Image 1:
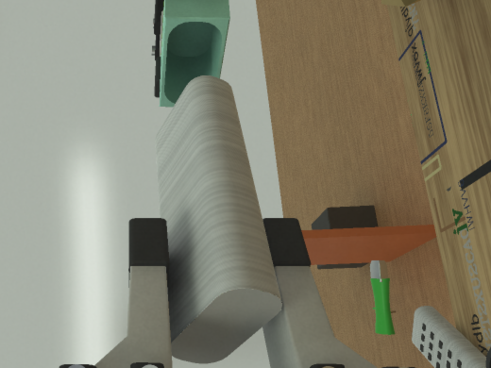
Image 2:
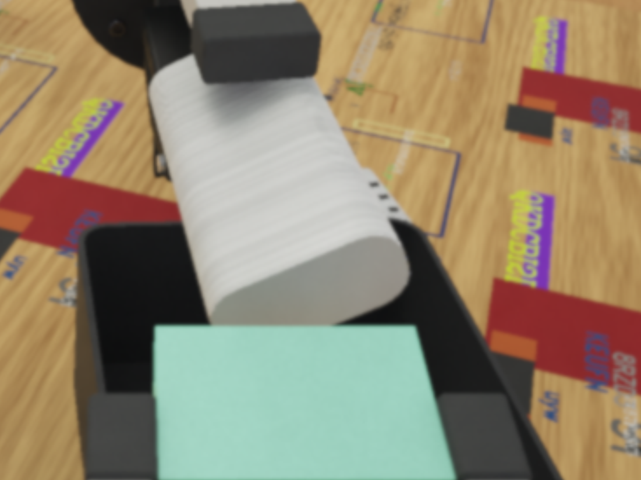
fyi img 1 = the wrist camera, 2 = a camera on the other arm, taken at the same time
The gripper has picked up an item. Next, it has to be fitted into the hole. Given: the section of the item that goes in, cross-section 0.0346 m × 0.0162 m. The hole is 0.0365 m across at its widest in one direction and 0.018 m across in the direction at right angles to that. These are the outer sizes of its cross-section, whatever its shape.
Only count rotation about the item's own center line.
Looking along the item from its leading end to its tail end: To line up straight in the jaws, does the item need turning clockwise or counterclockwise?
Clockwise
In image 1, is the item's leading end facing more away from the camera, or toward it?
Away
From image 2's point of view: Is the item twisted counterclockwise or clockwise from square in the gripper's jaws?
Counterclockwise
